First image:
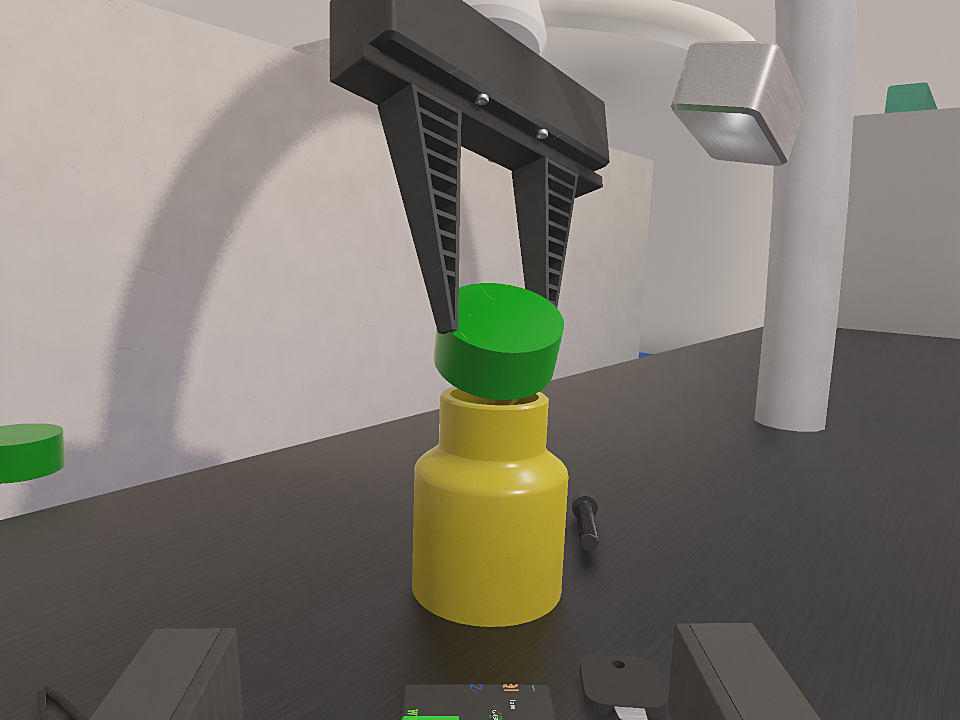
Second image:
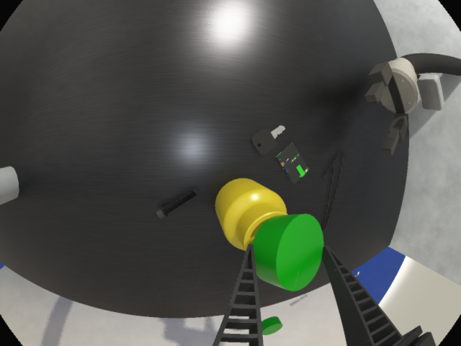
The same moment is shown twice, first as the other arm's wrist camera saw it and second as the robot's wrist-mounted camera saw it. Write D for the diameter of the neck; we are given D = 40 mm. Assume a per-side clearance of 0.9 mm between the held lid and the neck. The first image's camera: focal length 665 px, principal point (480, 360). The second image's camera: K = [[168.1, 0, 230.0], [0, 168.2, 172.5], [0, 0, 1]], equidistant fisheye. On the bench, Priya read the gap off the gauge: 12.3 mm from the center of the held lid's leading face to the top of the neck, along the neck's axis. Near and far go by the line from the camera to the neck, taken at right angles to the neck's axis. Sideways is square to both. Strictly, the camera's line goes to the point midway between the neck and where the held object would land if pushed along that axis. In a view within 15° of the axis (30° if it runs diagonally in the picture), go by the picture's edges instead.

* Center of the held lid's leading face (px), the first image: (493, 361)
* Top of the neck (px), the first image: (494, 394)
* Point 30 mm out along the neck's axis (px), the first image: (497, 313)
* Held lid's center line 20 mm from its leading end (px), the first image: (501, 315)
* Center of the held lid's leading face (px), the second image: (278, 249)
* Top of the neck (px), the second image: (271, 238)
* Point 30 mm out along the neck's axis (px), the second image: (293, 263)
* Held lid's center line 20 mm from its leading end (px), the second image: (303, 253)
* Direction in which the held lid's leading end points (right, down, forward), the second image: [-0.49, 0.21, 0.84]
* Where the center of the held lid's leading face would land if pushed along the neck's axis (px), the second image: (270, 240)
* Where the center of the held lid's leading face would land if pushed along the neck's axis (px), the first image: (492, 394)

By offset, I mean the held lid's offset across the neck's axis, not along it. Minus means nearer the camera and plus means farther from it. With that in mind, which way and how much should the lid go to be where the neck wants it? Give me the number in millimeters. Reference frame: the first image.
-1 mm

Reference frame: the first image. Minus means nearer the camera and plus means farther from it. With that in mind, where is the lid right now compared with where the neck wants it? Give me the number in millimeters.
+1 mm

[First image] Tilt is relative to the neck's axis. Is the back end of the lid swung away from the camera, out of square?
No

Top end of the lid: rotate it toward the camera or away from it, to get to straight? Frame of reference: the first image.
Away

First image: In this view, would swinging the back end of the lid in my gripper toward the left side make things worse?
No
